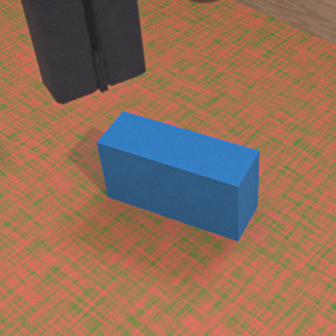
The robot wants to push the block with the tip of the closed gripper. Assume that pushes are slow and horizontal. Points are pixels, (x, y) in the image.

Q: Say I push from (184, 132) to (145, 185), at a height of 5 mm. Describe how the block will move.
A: It slides, and turns counterclockwise by about 40° (seen from above).

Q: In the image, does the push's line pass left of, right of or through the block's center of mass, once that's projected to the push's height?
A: Left of it

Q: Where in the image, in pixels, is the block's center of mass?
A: (179, 175)

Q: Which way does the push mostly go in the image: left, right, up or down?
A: down
